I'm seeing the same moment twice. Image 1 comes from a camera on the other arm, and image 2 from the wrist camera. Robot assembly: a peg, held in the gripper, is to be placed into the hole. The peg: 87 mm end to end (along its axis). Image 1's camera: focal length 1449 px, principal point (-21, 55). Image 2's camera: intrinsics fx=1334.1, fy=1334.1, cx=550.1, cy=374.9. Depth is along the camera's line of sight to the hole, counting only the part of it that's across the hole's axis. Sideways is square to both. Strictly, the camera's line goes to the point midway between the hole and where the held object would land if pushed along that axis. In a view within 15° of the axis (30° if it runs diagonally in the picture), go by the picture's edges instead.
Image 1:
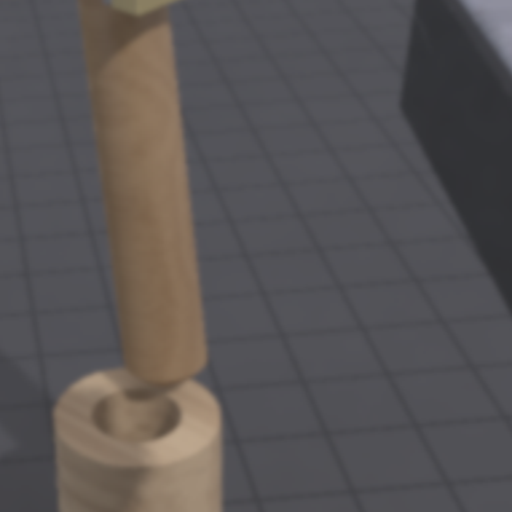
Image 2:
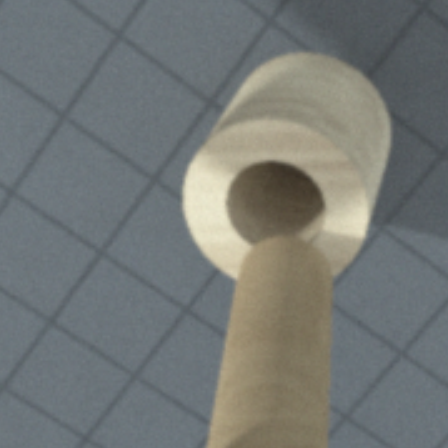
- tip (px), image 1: (166, 369)
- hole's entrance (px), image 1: (136, 414)
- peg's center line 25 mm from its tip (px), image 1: (149, 225)
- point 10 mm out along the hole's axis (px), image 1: (134, 360)
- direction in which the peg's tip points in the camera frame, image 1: [0.14, 0.95, 0.28]
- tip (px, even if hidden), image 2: (286, 274)
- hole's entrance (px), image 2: (276, 208)
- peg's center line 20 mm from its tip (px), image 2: (279, 339)
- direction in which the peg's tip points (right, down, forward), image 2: [-0.13, -0.48, 0.87]
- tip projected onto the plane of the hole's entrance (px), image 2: (290, 264)
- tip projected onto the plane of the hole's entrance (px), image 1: (167, 387)

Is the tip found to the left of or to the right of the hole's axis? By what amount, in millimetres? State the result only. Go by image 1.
4.9 mm right

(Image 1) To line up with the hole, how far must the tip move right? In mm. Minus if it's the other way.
-4.9

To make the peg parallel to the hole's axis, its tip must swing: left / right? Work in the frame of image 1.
left

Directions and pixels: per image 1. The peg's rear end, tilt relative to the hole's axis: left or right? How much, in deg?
5° left

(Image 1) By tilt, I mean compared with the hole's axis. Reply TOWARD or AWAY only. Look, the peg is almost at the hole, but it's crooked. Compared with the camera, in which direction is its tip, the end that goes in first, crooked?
TOWARD

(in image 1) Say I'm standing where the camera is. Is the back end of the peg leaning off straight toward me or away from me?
Away

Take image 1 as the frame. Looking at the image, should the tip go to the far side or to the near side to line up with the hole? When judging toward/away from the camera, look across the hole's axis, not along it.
near side

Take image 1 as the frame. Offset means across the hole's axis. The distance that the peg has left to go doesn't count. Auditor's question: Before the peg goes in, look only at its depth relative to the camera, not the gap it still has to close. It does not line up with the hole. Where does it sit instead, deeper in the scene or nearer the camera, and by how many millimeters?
Deeper in the scene, 7.2 mm
